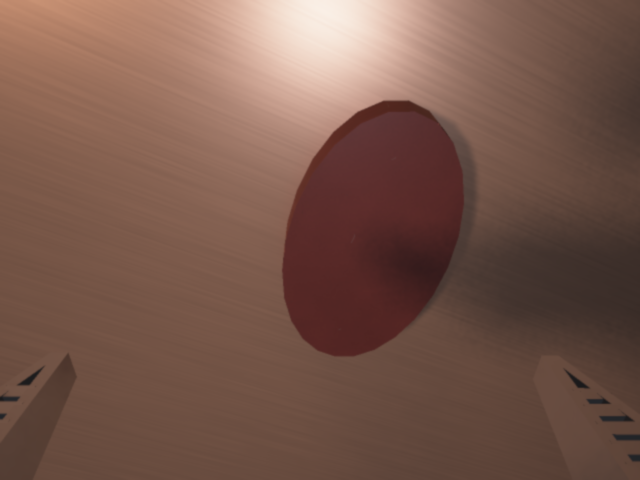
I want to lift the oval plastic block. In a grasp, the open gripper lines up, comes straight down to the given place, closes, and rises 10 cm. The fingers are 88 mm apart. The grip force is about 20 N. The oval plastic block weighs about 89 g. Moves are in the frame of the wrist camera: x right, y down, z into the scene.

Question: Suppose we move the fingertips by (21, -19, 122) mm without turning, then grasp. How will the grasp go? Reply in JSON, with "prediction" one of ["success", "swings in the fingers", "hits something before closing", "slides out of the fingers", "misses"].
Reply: {"prediction": "success"}

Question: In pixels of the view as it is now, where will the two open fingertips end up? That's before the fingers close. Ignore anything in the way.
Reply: (262, 249) and (461, 251)
